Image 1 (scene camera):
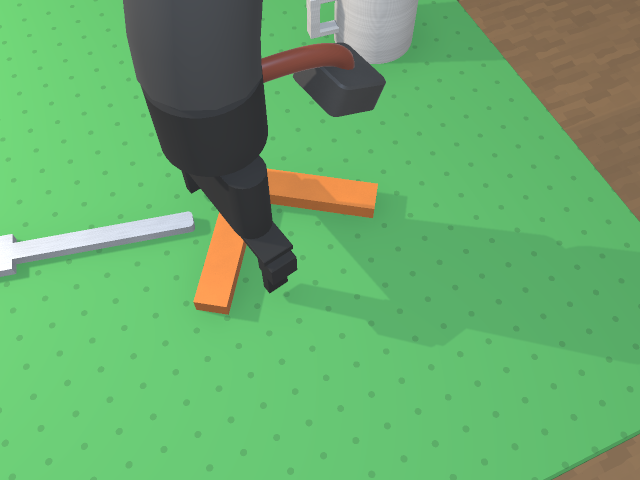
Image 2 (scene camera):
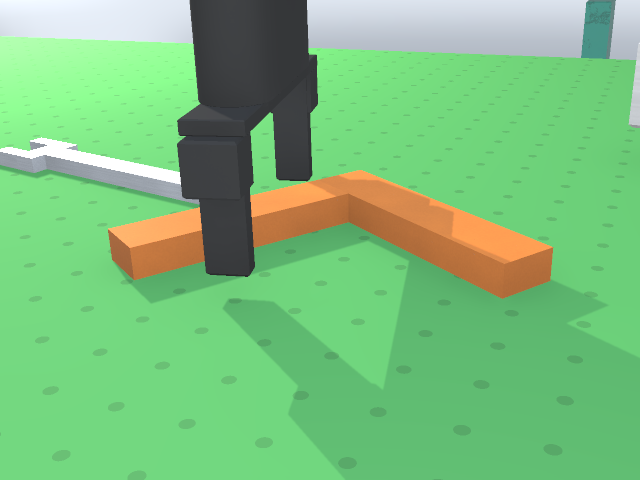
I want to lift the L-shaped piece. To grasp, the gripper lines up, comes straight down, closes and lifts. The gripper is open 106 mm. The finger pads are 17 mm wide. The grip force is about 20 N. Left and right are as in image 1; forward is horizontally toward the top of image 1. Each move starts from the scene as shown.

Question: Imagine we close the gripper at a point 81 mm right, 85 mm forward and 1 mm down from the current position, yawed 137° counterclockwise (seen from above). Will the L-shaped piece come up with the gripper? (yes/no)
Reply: no

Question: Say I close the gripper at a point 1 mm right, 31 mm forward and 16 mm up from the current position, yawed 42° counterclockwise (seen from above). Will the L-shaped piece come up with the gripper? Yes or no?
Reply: No

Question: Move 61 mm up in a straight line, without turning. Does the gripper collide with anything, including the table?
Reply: No

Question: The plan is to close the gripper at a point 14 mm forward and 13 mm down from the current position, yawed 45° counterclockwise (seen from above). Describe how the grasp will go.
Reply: A finger hits the wrench on the way in.

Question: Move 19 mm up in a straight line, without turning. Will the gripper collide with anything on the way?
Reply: No
